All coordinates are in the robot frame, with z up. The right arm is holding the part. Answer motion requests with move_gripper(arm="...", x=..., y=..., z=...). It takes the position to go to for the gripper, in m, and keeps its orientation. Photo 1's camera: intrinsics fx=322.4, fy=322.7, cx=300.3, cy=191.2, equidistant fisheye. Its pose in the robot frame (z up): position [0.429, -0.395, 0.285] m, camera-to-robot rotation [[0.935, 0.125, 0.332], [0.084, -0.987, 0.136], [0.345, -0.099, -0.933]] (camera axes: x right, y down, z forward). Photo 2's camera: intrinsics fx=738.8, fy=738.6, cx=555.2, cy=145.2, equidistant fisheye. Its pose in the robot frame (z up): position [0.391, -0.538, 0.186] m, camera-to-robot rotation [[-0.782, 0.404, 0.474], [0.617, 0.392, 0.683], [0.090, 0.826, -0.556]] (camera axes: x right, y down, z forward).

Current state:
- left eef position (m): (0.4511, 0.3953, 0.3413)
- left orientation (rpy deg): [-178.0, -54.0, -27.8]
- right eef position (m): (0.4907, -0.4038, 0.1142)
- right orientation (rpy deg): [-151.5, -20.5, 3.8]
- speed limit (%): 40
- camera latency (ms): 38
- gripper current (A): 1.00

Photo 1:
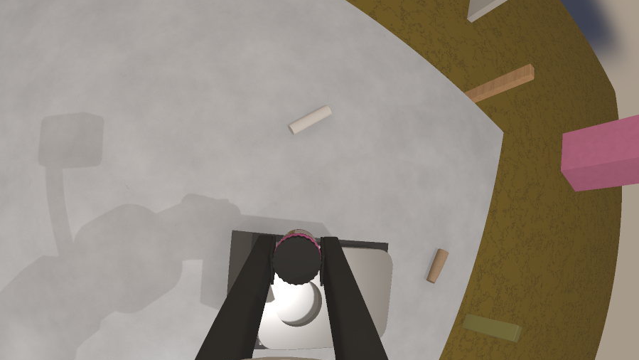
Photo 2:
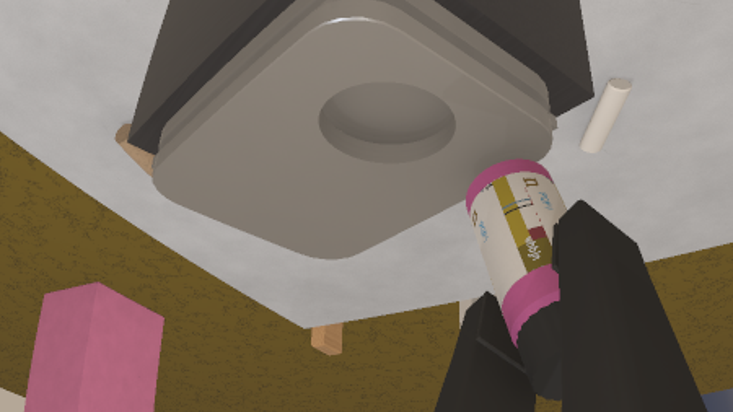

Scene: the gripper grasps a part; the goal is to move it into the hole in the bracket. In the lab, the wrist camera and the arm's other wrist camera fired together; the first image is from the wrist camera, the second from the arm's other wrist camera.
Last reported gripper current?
1.00 A

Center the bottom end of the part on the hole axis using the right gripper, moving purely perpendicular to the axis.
move_gripper(arm="right", x=0.4962, y=-0.4428, z=0.1142)
